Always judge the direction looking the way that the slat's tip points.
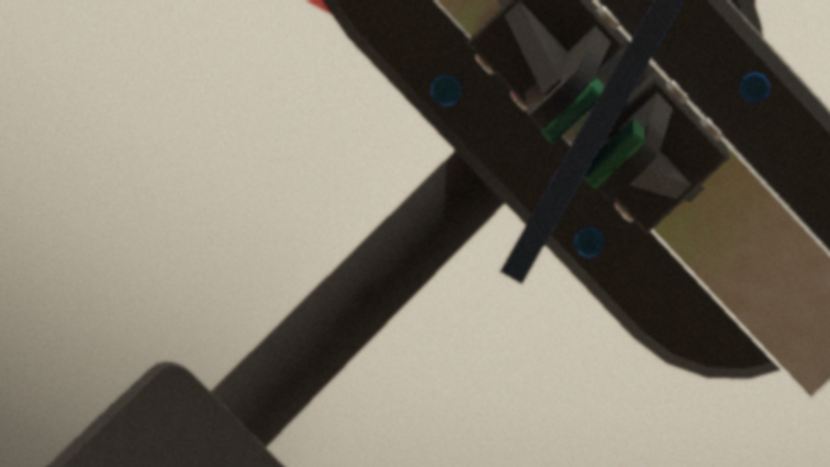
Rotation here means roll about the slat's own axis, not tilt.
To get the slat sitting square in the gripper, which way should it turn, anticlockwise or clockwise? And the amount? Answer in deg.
17° anticlockwise
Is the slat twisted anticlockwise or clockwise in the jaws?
Clockwise
